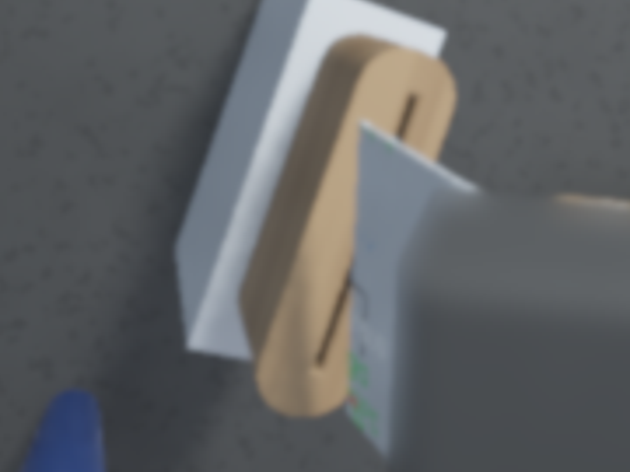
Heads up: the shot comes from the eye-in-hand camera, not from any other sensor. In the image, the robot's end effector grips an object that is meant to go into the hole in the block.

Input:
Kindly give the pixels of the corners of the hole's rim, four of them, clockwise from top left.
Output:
(409, 98), (417, 100), (322, 368), (314, 366)
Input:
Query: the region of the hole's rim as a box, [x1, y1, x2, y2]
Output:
[314, 98, 417, 368]
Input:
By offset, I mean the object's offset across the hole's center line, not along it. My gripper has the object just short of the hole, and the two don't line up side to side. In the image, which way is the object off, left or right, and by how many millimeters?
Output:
Left, 5.0 mm
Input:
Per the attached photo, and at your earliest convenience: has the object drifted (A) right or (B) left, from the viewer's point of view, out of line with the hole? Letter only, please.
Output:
B
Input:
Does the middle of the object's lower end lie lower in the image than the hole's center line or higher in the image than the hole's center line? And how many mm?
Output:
lower, 2.4 mm
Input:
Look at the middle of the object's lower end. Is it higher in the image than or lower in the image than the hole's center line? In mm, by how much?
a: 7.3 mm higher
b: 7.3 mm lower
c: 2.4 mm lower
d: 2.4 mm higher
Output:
c
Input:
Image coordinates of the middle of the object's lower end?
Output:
(354, 272)
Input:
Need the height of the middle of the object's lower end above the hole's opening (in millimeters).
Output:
14.9 mm
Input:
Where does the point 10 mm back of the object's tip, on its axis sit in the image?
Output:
(380, 295)
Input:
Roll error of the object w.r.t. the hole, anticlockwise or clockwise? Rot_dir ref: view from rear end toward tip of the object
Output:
anticlockwise
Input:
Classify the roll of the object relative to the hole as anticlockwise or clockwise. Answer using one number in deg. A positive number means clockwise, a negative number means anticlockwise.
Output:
-19
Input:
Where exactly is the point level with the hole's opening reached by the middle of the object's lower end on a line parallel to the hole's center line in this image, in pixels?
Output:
(338, 249)
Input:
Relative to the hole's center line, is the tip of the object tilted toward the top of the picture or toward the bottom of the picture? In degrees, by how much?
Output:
up, 8°
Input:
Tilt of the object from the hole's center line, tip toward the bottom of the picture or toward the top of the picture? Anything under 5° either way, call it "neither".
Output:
up
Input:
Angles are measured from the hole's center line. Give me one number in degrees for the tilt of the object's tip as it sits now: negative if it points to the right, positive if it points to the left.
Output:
+13°
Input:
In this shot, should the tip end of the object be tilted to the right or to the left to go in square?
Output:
It should be tilted to the right.
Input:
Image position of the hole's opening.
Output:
(365, 233)
